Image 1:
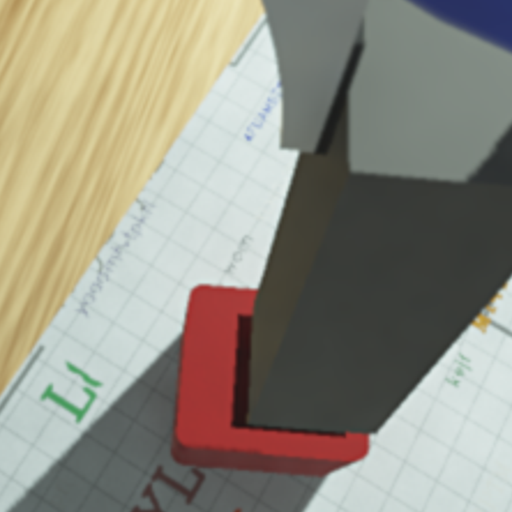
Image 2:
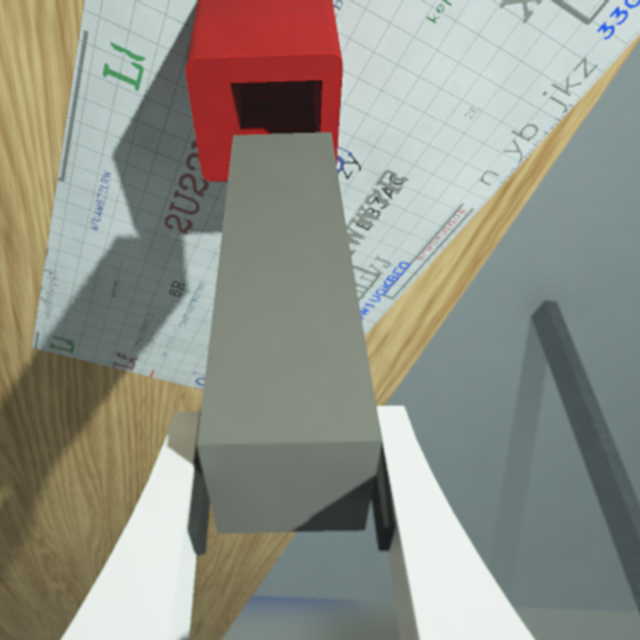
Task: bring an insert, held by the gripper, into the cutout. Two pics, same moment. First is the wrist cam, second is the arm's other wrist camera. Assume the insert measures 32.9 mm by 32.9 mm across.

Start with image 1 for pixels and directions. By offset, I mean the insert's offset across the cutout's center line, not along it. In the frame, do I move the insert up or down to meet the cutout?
up

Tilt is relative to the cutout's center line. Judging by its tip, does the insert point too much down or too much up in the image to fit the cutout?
down

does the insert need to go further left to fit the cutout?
yes
